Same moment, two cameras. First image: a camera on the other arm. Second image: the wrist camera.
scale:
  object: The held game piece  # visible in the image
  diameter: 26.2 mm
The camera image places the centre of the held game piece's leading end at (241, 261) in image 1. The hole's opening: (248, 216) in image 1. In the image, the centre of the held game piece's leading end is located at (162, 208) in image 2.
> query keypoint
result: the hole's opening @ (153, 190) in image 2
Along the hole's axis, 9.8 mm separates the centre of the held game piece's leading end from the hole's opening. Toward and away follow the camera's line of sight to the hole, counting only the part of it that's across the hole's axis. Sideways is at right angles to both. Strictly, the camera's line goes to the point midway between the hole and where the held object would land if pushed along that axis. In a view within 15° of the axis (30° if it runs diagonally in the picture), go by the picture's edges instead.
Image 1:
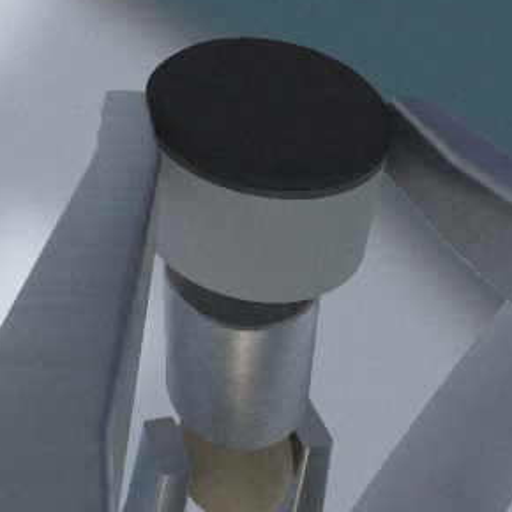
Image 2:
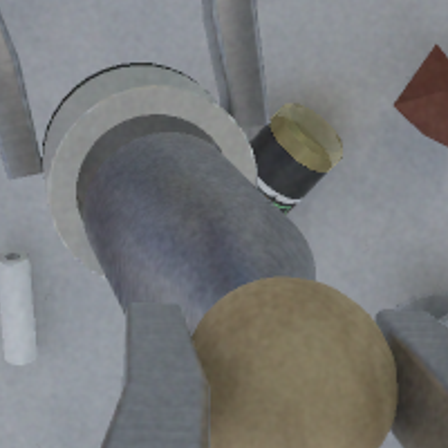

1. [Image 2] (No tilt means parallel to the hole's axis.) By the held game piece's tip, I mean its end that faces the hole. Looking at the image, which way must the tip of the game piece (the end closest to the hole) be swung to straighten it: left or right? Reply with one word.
right
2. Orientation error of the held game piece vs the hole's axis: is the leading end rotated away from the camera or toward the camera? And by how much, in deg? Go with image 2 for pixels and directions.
toward, 5 degrees
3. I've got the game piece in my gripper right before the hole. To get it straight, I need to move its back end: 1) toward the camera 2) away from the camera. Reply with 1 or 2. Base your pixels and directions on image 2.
1
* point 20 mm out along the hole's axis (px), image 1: (235, 306)
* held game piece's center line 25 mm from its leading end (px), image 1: (236, 357)
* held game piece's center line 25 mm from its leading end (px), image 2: (207, 271)
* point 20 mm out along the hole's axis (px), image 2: (172, 228)
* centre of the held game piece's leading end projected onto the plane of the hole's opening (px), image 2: (153, 190)
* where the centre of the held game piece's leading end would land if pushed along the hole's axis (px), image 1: (248, 216)
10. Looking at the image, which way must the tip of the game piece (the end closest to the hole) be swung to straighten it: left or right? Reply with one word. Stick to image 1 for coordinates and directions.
right
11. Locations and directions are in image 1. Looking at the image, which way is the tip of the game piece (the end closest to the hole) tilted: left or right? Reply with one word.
left
